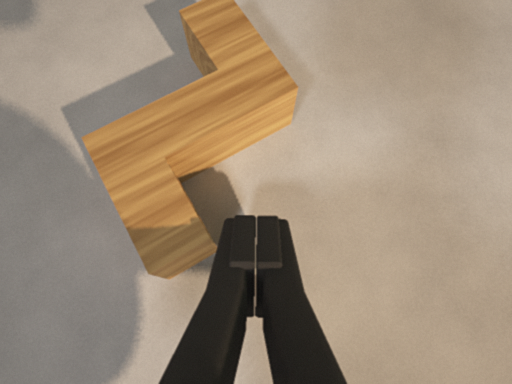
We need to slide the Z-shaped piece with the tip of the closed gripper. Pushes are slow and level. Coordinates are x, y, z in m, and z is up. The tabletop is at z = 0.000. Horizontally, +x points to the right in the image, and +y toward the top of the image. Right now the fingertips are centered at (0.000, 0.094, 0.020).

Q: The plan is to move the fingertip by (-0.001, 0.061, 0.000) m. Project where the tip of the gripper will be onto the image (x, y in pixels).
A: (253, 82)

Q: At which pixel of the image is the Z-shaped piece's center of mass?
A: (198, 129)

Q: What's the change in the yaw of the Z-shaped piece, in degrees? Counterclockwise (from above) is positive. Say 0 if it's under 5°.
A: 21
